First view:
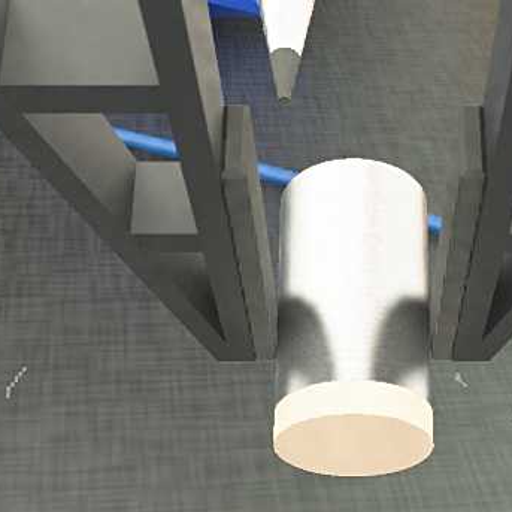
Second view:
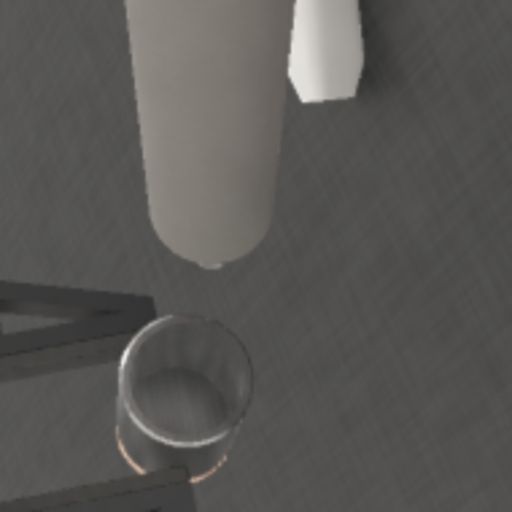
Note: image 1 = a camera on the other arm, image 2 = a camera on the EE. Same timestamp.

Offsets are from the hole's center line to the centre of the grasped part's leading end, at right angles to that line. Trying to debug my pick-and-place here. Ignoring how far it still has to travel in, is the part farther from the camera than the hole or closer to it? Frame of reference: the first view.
Farther
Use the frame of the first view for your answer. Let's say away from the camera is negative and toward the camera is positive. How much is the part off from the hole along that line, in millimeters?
-4.4 mm
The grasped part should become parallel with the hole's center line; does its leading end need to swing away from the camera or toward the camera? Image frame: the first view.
toward
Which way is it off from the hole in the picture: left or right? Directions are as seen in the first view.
Left
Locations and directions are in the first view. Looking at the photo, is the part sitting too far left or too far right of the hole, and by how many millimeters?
Too far left, 9.0 mm
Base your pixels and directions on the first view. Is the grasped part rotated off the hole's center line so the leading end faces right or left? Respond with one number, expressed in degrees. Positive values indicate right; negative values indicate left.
0.4
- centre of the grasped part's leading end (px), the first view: (284, 100)
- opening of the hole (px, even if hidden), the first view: (353, 205)
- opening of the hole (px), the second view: (186, 378)
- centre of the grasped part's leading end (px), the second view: (211, 267)
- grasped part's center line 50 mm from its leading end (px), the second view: (211, 131)
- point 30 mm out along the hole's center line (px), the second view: (200, 323)
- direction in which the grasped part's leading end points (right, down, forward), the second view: [0.01, 0.31, 0.95]
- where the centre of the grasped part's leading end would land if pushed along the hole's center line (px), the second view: (202, 307)
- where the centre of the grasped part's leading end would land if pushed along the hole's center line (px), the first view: (280, 225)
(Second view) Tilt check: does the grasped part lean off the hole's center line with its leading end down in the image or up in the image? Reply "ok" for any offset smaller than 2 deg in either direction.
ok
